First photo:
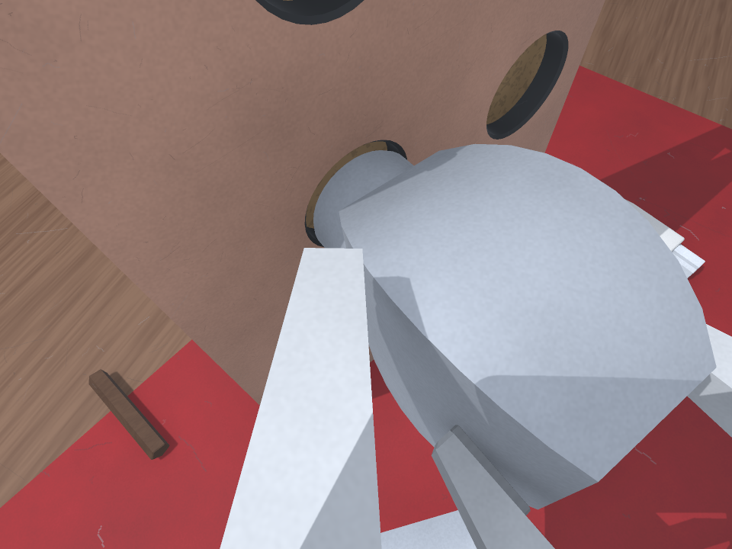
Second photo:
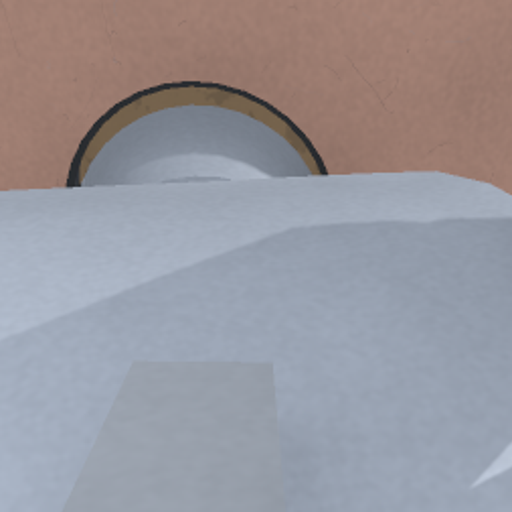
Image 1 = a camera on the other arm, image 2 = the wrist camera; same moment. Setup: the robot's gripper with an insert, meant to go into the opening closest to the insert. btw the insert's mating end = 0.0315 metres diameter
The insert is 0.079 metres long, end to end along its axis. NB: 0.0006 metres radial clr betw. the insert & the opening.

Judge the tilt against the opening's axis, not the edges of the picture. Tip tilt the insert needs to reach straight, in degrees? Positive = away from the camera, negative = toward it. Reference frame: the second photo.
-3°
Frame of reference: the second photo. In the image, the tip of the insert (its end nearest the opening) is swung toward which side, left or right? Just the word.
left
